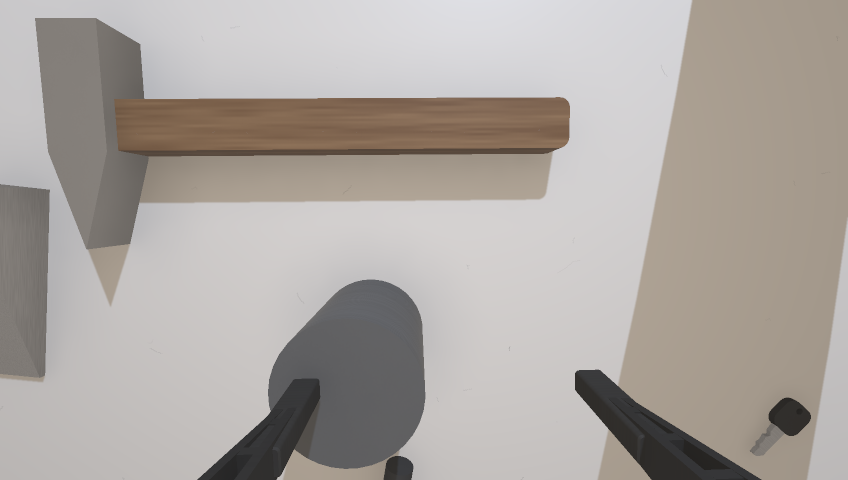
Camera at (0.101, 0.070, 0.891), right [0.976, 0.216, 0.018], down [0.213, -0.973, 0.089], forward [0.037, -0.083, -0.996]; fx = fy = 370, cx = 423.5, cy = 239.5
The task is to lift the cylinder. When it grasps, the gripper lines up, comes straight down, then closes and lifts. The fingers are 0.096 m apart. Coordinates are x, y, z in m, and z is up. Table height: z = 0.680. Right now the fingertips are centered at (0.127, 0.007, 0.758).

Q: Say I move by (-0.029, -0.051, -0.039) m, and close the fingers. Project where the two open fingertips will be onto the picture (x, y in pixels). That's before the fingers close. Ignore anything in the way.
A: (261, 435) and (458, 429)

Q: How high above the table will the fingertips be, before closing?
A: 0.039 m

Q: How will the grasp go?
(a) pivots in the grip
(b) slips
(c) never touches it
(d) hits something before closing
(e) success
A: c
